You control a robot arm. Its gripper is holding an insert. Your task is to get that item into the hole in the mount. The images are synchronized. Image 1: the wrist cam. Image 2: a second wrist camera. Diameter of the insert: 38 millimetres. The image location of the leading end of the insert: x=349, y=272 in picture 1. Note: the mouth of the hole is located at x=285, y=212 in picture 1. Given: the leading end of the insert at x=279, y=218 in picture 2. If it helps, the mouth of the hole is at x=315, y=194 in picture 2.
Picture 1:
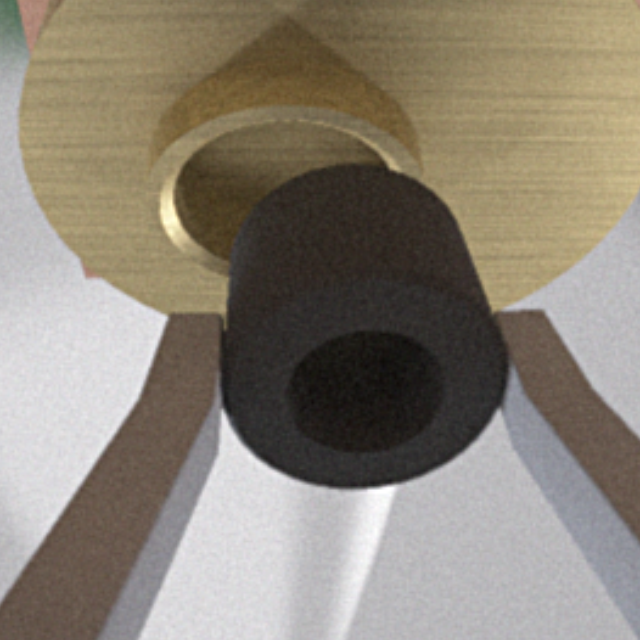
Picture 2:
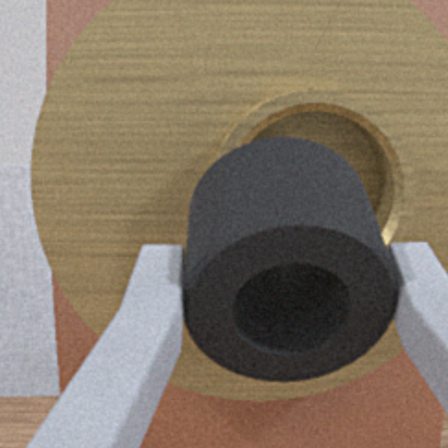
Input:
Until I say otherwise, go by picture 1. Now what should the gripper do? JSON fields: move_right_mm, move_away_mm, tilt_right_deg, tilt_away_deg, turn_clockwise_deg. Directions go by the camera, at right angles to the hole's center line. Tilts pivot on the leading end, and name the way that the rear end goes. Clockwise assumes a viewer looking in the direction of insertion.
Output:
{"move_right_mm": -10.0, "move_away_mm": 1.9, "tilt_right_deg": -1, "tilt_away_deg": 21, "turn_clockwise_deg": 0}
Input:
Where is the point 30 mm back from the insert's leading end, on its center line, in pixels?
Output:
x=366, y=393
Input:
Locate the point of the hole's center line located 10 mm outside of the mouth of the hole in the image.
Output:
x=286, y=257
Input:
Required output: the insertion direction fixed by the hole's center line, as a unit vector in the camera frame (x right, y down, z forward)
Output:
[0.00, -0.73, 0.69]
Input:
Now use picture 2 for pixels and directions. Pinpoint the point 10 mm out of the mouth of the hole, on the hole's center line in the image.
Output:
x=322, y=202
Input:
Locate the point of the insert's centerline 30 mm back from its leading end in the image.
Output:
x=292, y=310
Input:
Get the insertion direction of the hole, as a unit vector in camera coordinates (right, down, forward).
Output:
[0.00, -0.08, 1.00]
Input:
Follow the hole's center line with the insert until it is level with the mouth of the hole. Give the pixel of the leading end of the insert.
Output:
x=273, y=205
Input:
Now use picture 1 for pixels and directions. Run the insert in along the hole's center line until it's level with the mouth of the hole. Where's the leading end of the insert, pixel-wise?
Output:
x=343, y=201
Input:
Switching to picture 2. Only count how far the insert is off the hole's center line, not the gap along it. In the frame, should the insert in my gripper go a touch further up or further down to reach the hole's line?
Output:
up
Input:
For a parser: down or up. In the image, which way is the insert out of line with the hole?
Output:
down
